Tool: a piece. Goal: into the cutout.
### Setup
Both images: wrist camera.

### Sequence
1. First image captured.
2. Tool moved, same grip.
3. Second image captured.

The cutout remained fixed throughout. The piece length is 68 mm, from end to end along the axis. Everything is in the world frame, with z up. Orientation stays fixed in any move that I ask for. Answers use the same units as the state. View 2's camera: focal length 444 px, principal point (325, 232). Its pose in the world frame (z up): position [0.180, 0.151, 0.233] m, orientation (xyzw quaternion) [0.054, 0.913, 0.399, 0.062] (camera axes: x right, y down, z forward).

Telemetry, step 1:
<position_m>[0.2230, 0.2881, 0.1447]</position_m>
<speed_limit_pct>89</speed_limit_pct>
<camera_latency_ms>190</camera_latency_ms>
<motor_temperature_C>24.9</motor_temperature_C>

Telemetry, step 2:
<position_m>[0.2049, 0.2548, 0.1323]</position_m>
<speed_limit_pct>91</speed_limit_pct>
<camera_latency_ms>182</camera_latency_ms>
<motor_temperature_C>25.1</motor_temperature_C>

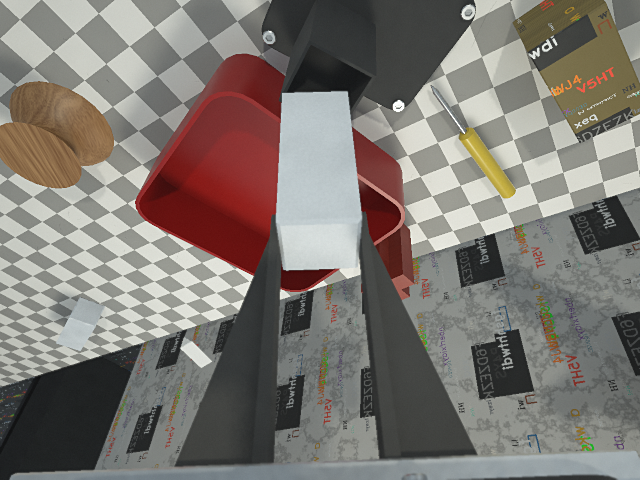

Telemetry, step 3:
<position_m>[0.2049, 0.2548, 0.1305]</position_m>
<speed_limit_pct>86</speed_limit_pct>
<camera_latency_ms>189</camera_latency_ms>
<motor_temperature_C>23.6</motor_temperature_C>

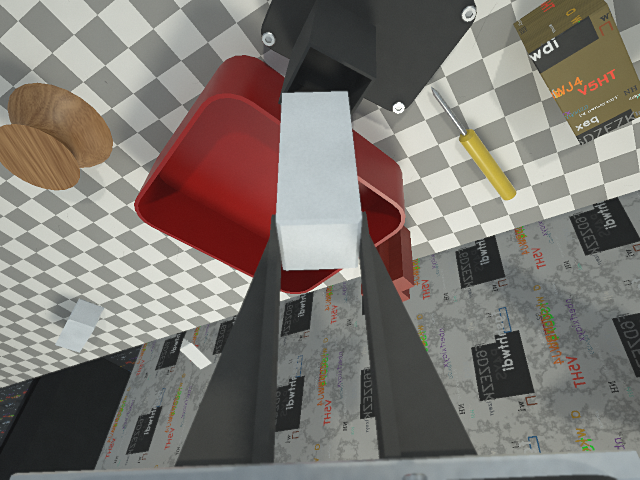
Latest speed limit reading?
86%

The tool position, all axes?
[0.2049, 0.2548, 0.1305]

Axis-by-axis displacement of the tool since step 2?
[0.0000, 0.0000, -0.0018]
